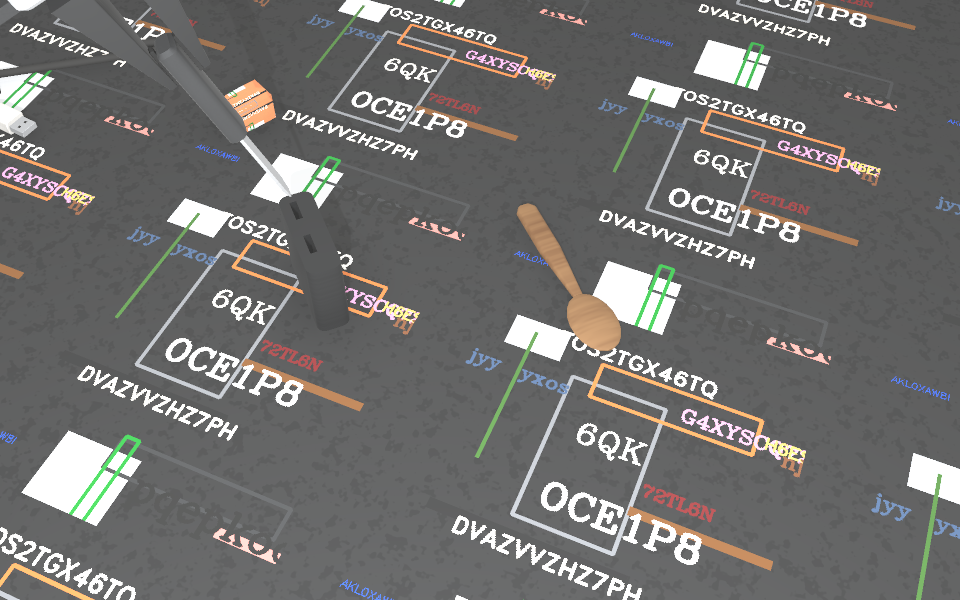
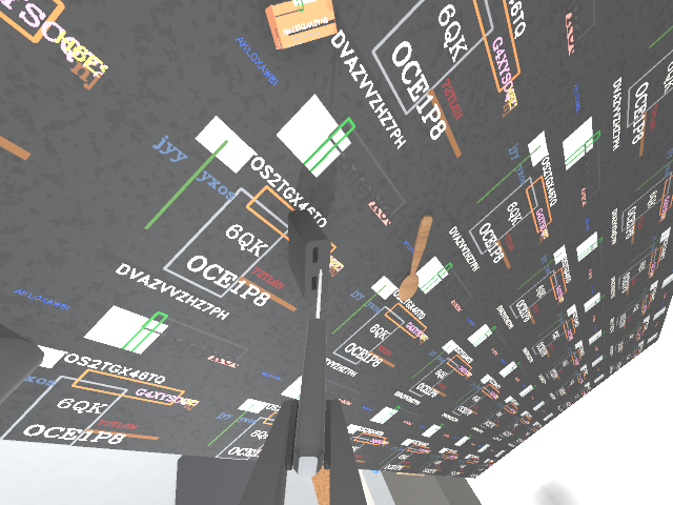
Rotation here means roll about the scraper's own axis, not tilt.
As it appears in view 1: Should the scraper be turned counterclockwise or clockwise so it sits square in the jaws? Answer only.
counterclockwise

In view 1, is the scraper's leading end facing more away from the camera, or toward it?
away

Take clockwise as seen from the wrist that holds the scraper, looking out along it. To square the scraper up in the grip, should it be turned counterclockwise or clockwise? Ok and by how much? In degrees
counterclockwise, 7°

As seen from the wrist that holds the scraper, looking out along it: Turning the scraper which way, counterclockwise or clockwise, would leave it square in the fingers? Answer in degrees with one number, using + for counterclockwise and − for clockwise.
7
